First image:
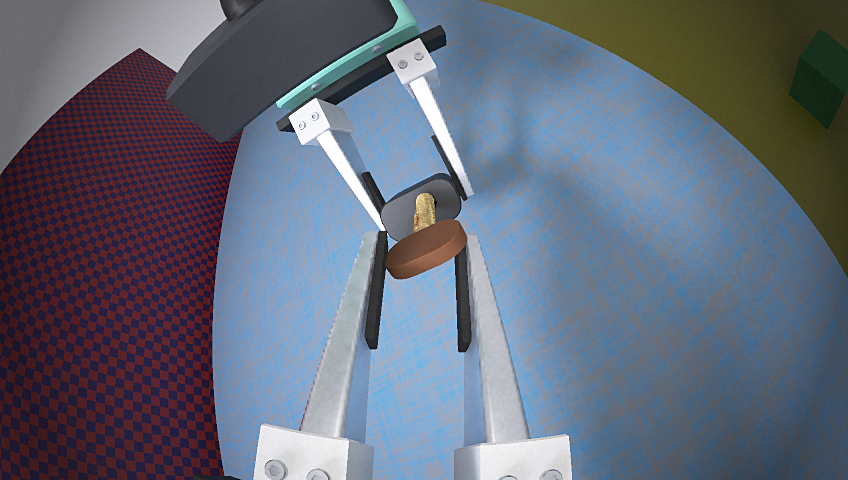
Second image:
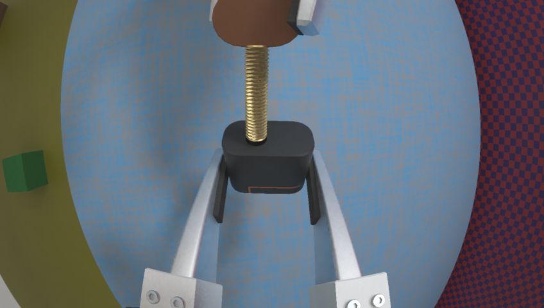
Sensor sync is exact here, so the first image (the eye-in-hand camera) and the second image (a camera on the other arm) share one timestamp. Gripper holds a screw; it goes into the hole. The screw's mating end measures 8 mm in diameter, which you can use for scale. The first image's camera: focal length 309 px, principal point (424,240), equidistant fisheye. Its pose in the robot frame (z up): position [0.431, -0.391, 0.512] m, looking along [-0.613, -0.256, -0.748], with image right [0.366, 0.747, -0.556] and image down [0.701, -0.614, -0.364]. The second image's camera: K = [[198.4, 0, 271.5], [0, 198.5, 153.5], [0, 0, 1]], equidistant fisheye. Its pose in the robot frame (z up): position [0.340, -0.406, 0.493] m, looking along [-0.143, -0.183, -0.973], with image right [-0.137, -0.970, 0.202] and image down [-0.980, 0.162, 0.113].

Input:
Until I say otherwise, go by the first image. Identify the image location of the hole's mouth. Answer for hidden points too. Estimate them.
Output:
(427,202)
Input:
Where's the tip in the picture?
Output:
(425,201)
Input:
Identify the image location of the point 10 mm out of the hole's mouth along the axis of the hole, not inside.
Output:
(425,206)
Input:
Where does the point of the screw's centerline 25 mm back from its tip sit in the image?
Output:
(424,224)
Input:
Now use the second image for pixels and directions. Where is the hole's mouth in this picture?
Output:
(256,138)
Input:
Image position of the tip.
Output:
(256,136)
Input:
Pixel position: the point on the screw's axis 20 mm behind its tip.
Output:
(256,85)
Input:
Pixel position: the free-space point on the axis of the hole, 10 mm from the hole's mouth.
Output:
(255,118)
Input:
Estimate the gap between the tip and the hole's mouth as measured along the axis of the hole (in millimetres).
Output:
2.5
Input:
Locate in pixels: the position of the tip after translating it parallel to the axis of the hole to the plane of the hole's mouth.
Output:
(256,141)
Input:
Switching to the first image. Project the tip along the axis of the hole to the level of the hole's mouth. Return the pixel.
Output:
(425,200)
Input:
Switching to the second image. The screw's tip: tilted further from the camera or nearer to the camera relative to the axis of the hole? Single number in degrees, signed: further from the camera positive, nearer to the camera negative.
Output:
-11
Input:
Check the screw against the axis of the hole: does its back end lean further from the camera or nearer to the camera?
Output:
further
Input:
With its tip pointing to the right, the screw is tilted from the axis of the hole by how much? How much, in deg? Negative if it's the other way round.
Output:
-2
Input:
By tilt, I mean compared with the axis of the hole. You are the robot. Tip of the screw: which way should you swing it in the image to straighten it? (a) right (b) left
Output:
a
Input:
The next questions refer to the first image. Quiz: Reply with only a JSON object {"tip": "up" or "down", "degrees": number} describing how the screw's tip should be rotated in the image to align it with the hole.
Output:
{"tip": "down", "degrees": 10}
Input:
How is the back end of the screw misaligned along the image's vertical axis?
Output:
Tilted down
